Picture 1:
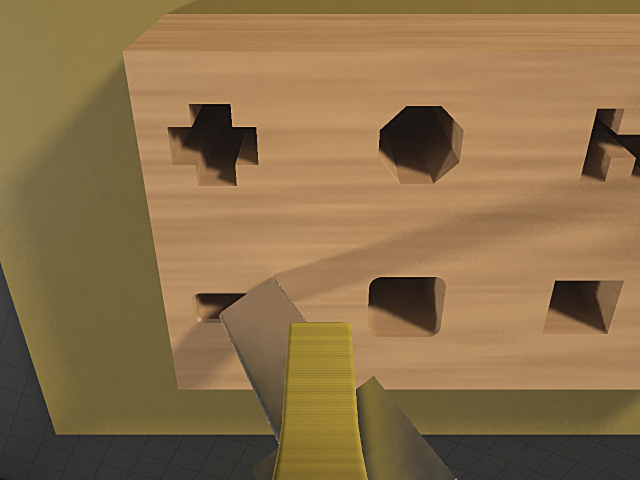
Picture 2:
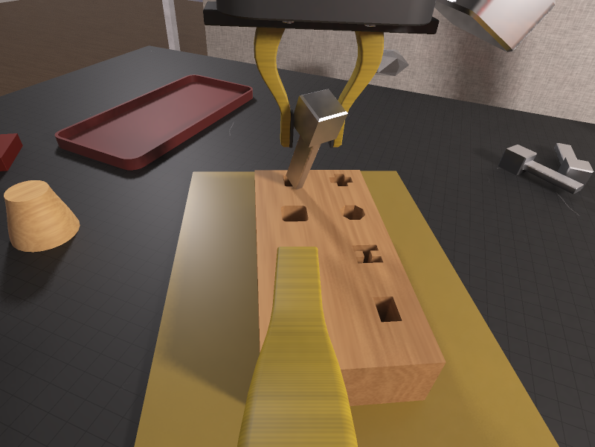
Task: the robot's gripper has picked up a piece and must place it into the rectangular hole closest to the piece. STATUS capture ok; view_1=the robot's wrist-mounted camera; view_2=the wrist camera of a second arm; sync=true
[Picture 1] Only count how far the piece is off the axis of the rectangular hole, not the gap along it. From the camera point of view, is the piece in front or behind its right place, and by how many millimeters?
In front, 4 mm

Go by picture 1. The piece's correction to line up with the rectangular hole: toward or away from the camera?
Away

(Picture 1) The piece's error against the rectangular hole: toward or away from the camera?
Toward

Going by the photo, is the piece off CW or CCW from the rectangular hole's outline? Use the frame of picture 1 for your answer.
It's off 28° CCW.

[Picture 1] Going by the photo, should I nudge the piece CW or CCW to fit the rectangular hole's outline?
Nudge it 28° CW.

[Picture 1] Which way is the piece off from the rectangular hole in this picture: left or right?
right

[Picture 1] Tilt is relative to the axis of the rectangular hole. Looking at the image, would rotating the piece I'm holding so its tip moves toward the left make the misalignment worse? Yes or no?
Yes

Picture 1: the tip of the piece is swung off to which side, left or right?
left

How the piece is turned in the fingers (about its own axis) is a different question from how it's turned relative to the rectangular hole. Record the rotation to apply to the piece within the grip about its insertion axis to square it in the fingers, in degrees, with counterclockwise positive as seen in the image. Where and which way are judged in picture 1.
-27°

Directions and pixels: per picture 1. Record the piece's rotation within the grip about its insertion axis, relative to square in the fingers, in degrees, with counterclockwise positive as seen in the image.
+27°

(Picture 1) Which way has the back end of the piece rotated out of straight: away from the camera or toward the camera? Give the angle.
Toward the camera, 13°
